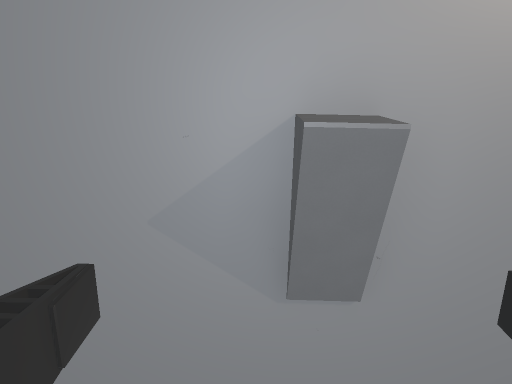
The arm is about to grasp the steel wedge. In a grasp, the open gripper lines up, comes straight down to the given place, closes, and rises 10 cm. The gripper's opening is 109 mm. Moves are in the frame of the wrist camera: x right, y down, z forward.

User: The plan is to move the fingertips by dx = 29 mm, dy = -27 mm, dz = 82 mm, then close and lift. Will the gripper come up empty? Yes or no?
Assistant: No

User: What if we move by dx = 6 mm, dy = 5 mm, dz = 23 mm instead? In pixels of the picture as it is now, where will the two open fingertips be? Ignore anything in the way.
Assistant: (146, 288) and (474, 293)

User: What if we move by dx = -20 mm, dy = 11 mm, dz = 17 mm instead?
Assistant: (57, 310) and (402, 316)

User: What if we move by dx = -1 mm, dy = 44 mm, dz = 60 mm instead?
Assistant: (153, 356) and (408, 361)
